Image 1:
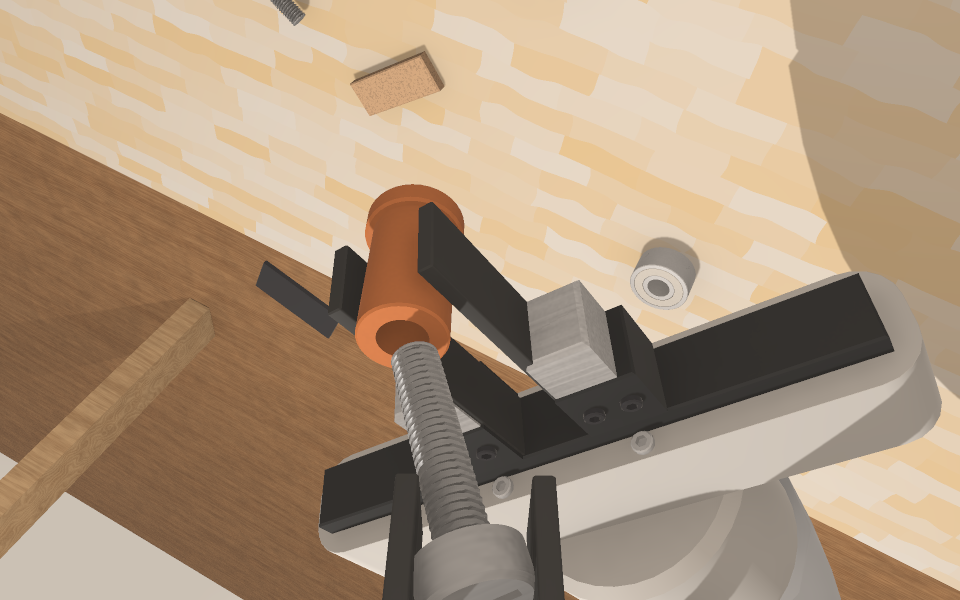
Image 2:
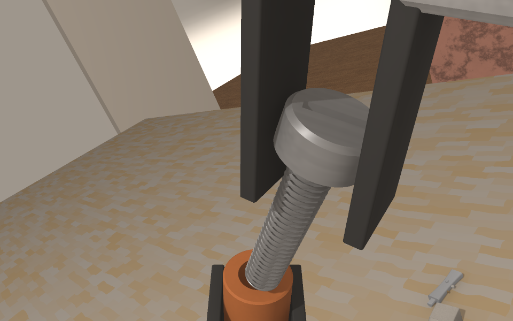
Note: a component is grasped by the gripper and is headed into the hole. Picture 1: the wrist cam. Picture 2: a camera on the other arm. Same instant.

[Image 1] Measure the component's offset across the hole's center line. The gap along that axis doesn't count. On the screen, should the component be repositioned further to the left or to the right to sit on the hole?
It should be repositioned further to the left.
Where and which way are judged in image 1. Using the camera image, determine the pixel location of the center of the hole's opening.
(402, 339)
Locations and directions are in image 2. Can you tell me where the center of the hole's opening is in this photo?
(258, 273)
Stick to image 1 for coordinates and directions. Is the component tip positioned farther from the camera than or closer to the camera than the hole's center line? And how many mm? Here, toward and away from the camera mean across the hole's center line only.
1 mm farther
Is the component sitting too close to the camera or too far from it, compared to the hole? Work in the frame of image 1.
Too far
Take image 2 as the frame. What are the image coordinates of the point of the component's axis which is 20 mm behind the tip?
(290, 215)
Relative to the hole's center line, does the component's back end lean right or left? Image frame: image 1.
Right
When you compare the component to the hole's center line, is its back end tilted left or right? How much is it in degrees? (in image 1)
15 degrees right
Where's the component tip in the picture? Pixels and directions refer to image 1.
(414, 357)
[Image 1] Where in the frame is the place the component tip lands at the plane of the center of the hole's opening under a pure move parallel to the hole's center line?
(415, 346)
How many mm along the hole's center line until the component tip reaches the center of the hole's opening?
3 mm
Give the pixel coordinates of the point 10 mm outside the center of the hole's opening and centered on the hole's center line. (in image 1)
(397, 386)
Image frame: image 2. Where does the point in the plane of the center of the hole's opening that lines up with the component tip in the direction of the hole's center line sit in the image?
(262, 282)
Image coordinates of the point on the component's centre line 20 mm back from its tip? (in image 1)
(441, 458)
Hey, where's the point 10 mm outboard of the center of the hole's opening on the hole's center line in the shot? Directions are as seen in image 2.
(259, 240)
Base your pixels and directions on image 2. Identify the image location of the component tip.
(262, 275)
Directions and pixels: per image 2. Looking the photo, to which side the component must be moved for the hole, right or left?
Left
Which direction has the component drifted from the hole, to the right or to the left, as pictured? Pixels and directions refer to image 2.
It has drifted to the right.
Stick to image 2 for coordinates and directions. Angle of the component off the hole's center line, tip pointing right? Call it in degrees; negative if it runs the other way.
-13
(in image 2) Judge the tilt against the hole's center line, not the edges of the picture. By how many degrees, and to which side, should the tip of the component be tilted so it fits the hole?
13° to the right
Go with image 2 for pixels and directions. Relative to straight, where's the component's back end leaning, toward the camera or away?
It's leaning toward the camera.
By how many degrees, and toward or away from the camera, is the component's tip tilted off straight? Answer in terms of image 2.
8 degrees, away from the camera.
